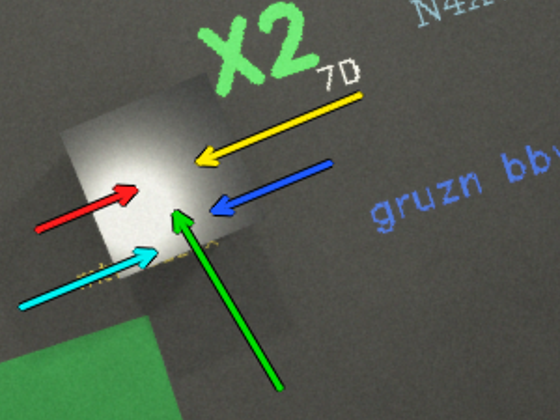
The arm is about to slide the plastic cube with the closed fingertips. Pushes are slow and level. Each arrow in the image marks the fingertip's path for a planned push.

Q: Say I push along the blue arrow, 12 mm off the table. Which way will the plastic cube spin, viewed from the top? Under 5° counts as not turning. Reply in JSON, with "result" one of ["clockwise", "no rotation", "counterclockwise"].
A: {"result": "clockwise"}
